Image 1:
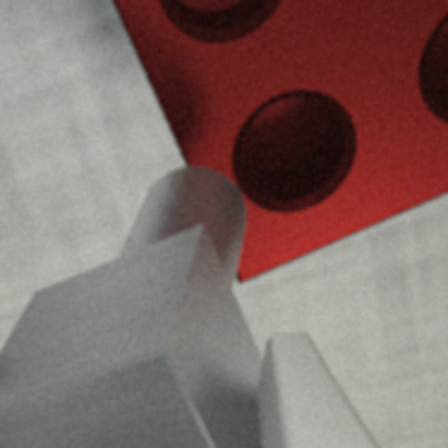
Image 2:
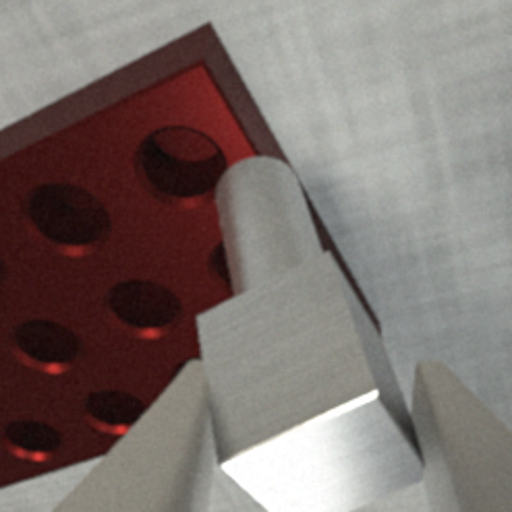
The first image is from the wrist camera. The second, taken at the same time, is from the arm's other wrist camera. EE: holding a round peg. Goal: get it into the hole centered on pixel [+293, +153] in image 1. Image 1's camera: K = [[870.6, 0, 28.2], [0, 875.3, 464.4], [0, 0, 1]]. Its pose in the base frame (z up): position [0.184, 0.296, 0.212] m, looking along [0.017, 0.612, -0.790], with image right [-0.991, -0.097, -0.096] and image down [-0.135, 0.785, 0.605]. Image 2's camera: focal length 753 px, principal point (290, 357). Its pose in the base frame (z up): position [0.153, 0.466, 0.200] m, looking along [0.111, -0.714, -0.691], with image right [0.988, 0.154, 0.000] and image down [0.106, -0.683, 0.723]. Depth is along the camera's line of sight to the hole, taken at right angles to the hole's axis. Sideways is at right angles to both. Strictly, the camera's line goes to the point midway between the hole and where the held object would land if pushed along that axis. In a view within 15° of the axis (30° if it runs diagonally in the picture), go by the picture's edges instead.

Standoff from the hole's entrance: 20.2 mm
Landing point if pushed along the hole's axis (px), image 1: (188, 182)
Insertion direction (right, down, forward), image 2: [0.00, -0.72, 0.69]
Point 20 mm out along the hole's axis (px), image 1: (308, 187)
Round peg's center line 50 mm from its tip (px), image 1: (152, 342)
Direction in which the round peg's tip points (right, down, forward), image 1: [0.27, -0.60, 0.76]
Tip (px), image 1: (193, 218)
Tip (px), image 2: (258, 194)
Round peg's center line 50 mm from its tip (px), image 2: (295, 333)
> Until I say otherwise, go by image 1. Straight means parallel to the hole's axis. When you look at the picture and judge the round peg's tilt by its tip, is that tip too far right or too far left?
The tip is too far right.
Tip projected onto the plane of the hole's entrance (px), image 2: (260, 150)
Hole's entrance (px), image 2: (181, 168)
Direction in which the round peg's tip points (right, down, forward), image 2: [-0.18, -0.71, 0.68]
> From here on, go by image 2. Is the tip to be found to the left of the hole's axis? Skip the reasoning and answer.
No
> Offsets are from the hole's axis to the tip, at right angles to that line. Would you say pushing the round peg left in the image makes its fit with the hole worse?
No
